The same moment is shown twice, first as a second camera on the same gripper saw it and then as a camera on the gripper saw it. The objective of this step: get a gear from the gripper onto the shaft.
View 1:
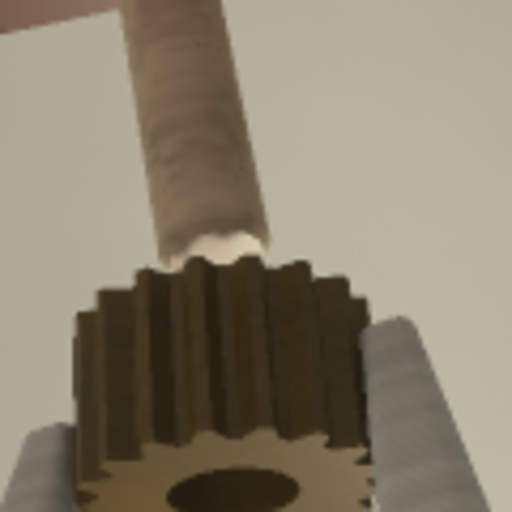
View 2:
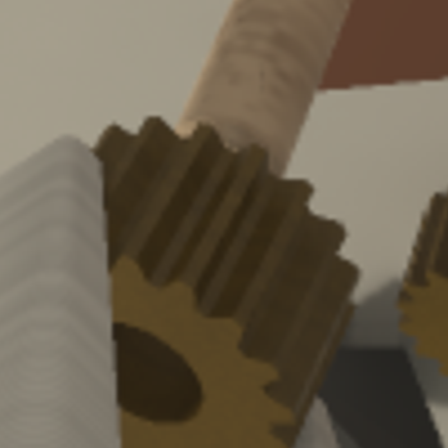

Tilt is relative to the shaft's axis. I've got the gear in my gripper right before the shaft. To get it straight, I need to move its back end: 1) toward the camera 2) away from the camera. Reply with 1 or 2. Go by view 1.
1
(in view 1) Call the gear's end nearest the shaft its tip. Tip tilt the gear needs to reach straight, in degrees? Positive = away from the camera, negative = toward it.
+2°
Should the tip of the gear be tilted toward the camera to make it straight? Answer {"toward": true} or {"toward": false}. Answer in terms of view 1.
{"toward": false}
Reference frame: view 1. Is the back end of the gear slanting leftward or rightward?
It slants leftward.
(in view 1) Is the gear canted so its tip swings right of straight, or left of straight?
Right
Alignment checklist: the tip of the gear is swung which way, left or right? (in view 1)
right
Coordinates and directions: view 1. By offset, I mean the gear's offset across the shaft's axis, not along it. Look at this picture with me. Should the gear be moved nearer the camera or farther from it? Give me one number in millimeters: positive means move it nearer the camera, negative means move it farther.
-2.2 mm
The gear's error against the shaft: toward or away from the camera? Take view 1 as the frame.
Toward
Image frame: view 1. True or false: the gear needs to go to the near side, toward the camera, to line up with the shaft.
False
